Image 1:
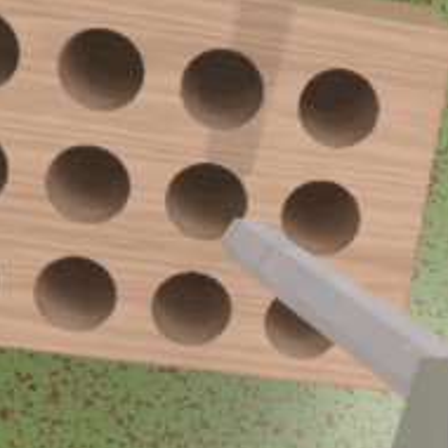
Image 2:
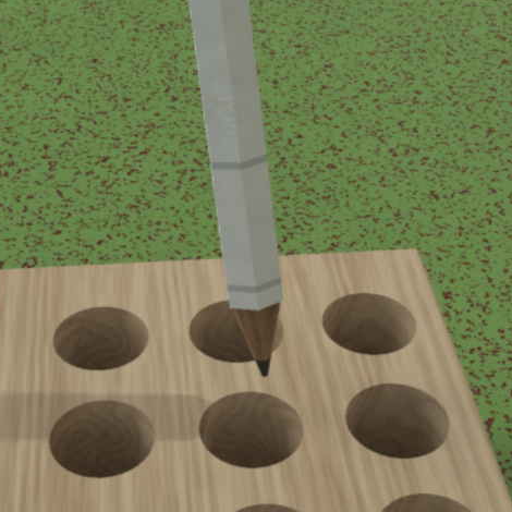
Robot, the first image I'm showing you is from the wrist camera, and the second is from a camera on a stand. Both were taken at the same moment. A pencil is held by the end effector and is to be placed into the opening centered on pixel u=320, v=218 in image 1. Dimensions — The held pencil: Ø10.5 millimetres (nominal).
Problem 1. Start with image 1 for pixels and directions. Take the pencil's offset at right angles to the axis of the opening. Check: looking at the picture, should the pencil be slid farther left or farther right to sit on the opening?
Farther right
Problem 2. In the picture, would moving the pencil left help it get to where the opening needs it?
No
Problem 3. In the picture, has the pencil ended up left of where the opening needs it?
Yes
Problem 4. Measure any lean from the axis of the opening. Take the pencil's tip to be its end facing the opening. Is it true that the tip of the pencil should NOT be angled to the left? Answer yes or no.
yes
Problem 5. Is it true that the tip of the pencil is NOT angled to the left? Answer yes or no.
no
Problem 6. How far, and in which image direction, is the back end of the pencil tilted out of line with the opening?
18° to the right
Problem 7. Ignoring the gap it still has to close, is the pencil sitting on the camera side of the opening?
Yes
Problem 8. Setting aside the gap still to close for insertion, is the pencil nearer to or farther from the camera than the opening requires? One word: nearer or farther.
nearer
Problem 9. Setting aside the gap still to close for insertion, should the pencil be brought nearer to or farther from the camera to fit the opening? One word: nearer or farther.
farther
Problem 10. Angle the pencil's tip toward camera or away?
toward
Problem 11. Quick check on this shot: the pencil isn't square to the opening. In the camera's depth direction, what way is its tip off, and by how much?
Away from the camera, 3°
